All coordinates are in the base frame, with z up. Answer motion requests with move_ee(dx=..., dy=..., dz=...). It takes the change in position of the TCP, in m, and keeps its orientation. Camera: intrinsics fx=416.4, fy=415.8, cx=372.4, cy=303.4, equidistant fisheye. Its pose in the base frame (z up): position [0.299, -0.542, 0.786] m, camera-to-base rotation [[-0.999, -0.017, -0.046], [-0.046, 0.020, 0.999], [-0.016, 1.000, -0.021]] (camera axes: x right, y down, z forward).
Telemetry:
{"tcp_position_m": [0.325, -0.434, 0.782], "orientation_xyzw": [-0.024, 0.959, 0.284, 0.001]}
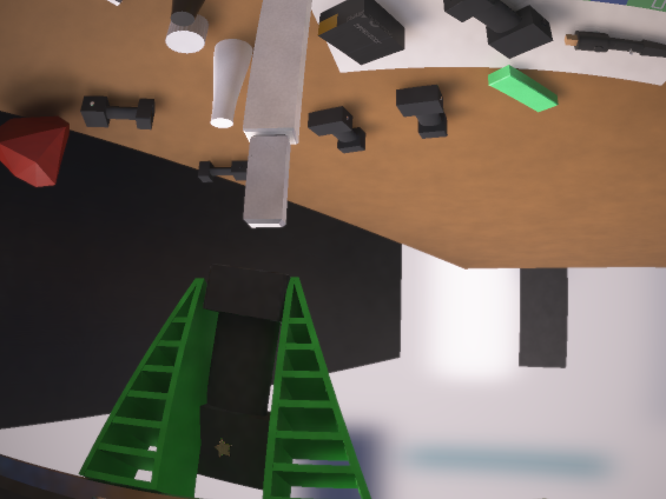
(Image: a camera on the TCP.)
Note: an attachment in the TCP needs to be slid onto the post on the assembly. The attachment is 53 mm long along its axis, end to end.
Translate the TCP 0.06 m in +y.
move_ee(dx=0.000, dy=0.060, dz=0.000)

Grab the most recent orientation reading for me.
[-0.024, 0.959, 0.284, 0.001]
